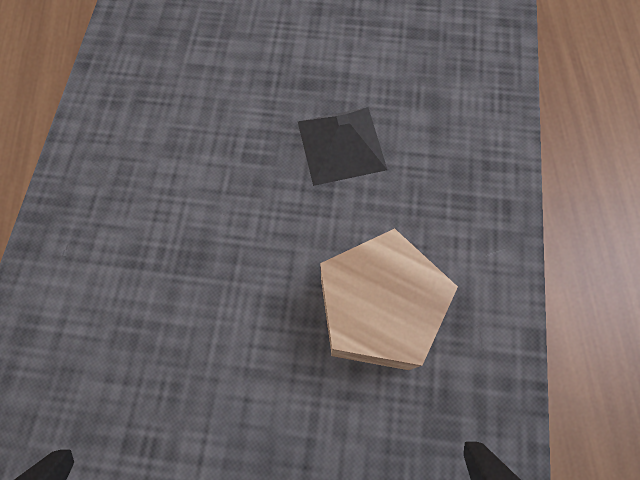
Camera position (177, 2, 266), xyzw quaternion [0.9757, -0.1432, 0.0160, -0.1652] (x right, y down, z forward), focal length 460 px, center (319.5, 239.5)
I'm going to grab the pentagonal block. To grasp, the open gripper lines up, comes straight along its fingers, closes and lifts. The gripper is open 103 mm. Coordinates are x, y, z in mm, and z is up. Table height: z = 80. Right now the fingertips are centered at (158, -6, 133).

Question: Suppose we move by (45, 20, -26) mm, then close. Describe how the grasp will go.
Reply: It slips out of the fingers as they lift.

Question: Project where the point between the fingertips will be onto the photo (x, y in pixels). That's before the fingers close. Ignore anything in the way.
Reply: (390, 339)

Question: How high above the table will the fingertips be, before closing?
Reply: 28 mm

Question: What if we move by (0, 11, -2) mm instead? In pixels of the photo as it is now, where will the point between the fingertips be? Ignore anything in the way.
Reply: (258, 411)

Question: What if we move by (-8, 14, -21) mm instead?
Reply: (241, 406)

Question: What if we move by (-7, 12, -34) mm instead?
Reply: (252, 409)

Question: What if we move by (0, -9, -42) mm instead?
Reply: (288, 465)

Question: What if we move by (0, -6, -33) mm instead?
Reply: (284, 461)

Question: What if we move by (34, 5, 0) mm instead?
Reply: (383, 393)
